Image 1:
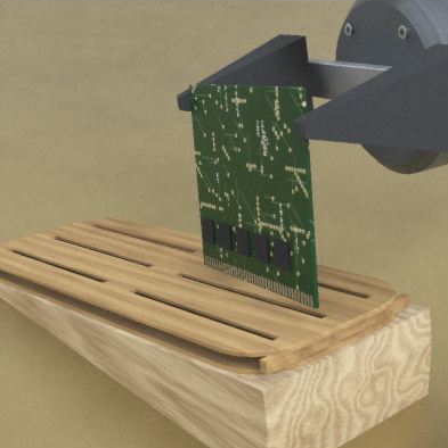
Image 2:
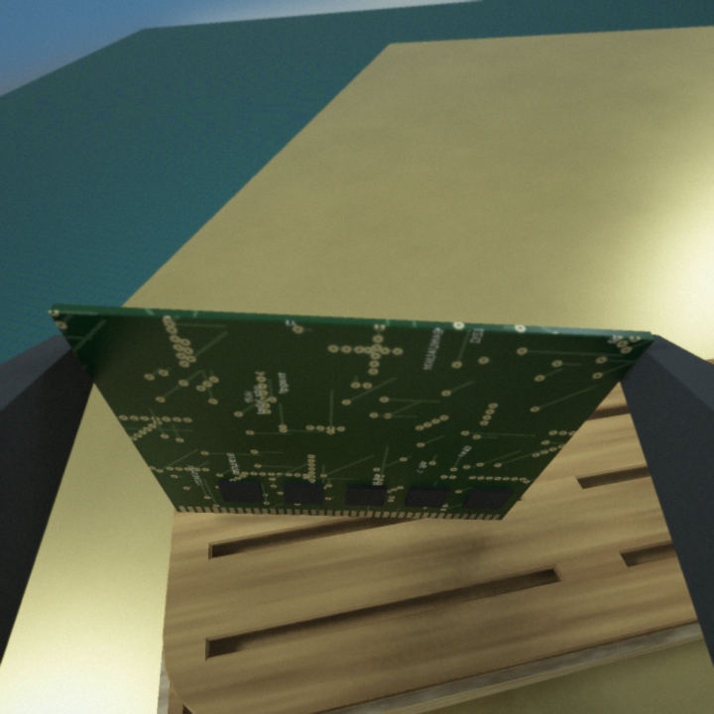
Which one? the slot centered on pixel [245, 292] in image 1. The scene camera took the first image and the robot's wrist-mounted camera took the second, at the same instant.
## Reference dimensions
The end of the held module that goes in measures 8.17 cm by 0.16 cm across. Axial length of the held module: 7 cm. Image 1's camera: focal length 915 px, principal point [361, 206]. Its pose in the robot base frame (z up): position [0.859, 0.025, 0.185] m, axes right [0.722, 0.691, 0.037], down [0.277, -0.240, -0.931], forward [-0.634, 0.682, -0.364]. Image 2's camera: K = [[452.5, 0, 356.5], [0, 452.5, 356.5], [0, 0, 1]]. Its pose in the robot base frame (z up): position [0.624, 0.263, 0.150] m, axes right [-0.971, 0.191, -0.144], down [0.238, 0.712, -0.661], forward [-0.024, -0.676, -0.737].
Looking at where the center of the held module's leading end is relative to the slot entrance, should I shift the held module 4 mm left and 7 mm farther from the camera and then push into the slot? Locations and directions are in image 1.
No. Swing the held module's back end 2° left and 4° closer to the camera, pivoting on its leading end. Roll it 11° counterclockwise, as seen from its back end. Then make that move, and slide it straight in.
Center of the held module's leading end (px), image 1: [255, 284]
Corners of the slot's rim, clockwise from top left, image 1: [175, 274], [182, 271], [328, 314], [320, 317]
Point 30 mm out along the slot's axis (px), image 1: [235, 213]
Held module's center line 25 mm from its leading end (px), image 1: [250, 215]
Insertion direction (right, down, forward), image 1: [0.08, 0.96, 0.26]
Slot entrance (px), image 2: [373, 520]
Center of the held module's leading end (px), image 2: [342, 513]
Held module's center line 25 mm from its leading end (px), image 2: [346, 469]
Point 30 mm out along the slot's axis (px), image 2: [379, 461]
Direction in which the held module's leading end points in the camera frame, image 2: [-0.06, 0.64, 0.77]
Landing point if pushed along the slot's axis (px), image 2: [342, 522]
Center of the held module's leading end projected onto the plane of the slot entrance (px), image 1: [257, 297]
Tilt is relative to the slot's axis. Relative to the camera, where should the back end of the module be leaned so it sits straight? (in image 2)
Away from the camera
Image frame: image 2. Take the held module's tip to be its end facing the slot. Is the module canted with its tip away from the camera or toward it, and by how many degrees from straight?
Tip away from the camera, 4°
